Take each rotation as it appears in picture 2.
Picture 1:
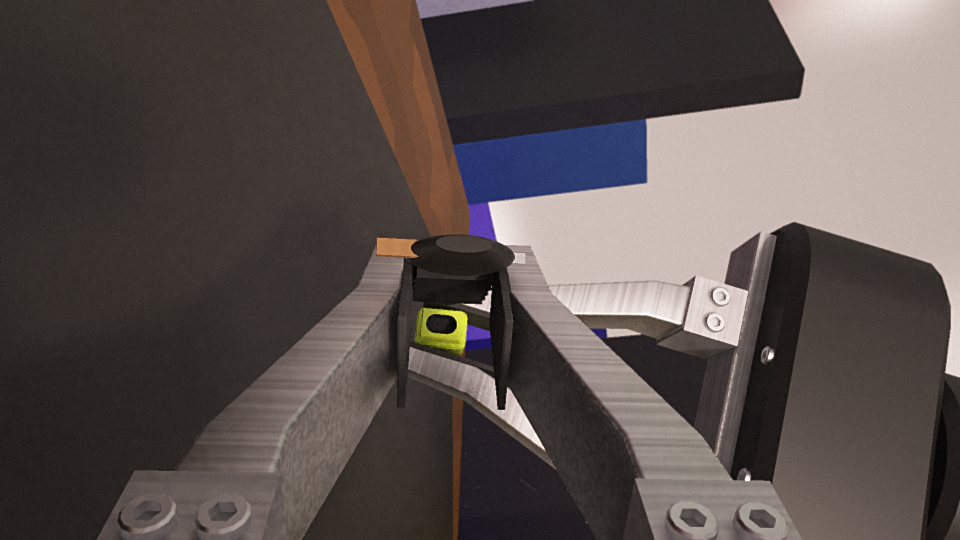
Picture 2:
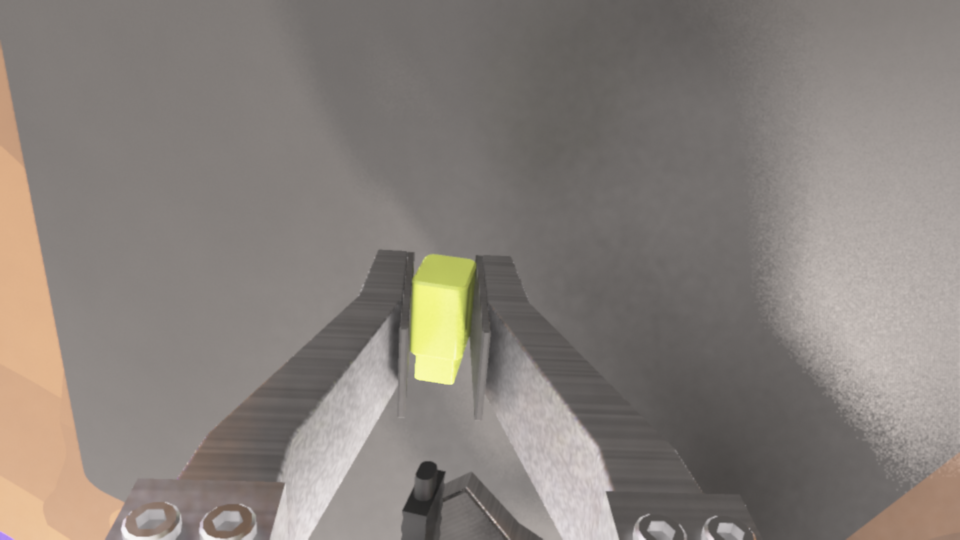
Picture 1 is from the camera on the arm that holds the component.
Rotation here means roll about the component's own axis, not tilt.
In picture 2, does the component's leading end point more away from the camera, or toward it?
Toward
